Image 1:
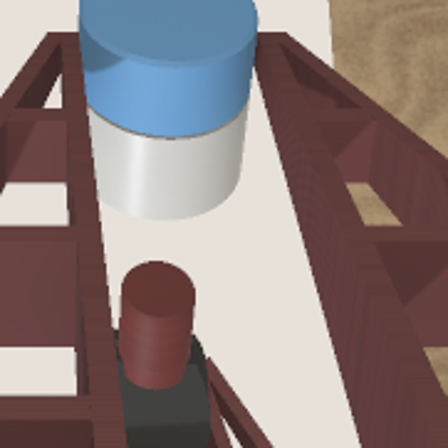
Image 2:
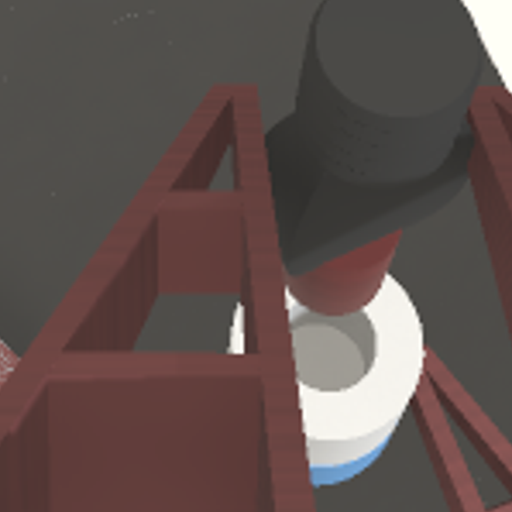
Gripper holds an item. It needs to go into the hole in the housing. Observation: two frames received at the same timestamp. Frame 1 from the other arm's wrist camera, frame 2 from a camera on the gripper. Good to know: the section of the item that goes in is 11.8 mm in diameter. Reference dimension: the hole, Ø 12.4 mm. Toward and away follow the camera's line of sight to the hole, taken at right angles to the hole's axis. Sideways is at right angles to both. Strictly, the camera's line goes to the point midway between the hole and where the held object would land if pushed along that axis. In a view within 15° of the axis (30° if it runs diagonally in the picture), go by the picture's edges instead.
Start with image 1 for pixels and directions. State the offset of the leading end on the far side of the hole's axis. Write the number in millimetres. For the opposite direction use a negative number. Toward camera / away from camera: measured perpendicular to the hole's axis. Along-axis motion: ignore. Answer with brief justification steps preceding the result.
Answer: Image 1: leading end at (158, 288), hole at (157, 158)
Image 2: leading end at (331, 265), hole at (327, 341)
Let g be the gap along the axis, d the offset away from image 1's camera, and s the offset to the right in image 1
s ≈ 1.6 mm
In image 1 it looks 20.0 mm out along the axis: 0.72 g - 0.69 d = 20.0
In image 2 it looks 8.0 mm out along the axis: 0.28 g + 0.62 d - 0.73 s = 8.0
Solving: g = 29.3 mm, d = 1.6 mm
Final answer: 1.6
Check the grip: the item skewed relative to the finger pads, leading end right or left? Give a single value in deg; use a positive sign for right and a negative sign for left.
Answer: 0
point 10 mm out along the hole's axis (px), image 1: (154, 207)
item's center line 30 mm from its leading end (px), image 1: (149, 409)
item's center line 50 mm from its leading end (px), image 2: (383, 87)
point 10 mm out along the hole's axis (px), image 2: (335, 319)
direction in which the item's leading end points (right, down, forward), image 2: [0.01, 0.51, 0.86]
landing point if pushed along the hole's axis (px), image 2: (310, 337)
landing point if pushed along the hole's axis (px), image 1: (169, 152)
